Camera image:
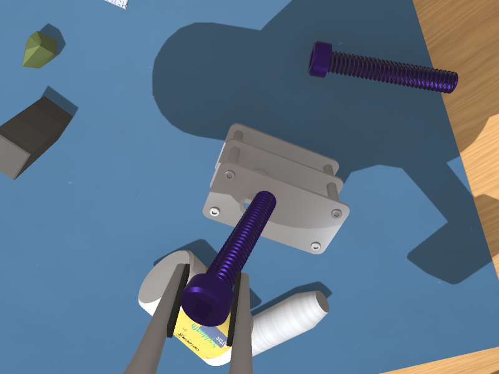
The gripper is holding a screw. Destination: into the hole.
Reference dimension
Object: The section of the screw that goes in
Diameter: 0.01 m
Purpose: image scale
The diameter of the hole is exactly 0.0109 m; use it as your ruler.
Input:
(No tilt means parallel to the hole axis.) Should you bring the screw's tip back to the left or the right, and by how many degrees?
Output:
The left, 15°
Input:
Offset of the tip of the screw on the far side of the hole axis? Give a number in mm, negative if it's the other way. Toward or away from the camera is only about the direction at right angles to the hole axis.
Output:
-9
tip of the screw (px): (265, 200)
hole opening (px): (255, 206)
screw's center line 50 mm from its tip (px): (221, 275)
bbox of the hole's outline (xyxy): [243, 196, 267, 215]
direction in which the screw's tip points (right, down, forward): [0.32, -0.47, 0.82]
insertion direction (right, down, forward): [0.07, -0.54, 0.84]
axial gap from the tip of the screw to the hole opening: 8 mm
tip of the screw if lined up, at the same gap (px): (254, 216)
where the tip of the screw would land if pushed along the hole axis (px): (266, 190)
